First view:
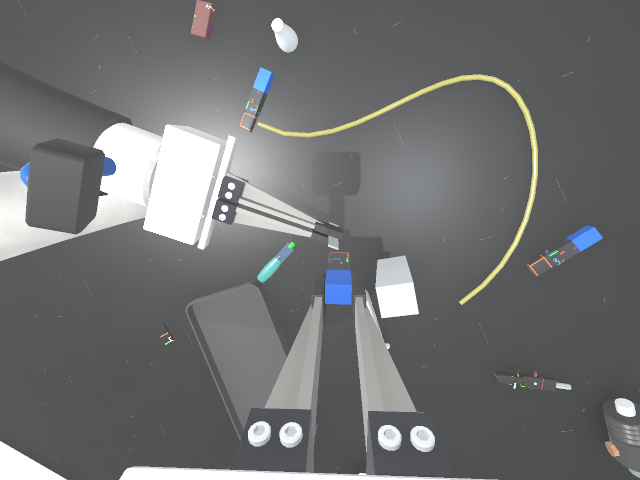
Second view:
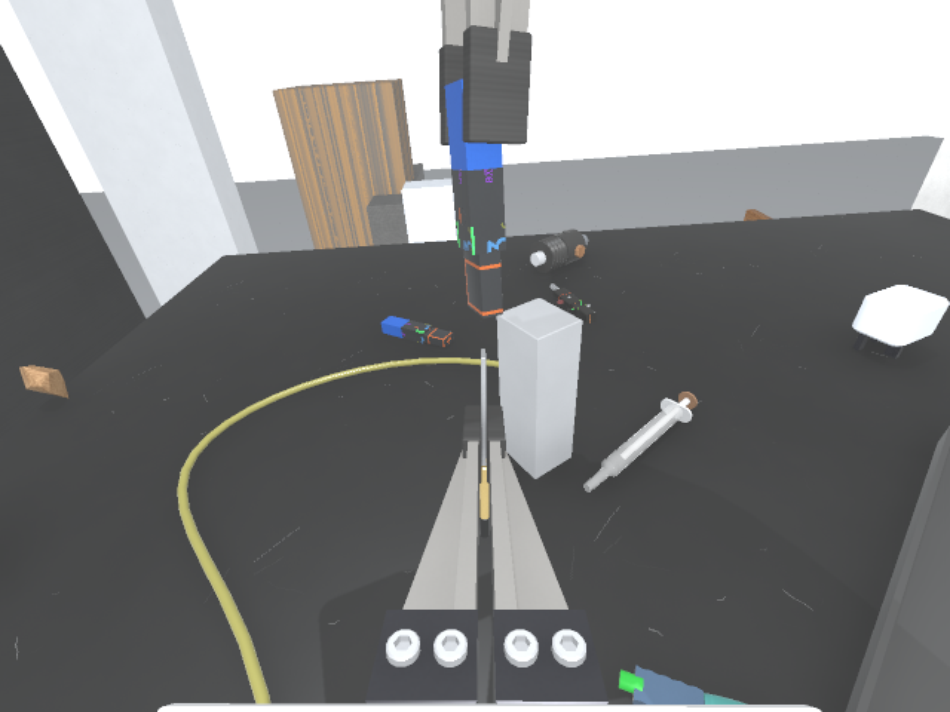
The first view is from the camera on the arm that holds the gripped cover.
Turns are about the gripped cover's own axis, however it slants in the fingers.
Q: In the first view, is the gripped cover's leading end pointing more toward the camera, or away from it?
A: away
